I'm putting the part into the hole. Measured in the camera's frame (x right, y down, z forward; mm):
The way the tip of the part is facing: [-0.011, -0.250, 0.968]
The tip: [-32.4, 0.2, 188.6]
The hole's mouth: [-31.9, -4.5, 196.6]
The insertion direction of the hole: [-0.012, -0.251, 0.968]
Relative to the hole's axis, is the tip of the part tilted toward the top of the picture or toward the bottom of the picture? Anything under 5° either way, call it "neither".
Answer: neither

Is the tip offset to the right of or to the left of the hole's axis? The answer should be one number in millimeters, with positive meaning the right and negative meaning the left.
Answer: -0.6

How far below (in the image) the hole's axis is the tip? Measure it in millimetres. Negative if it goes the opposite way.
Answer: 2.5
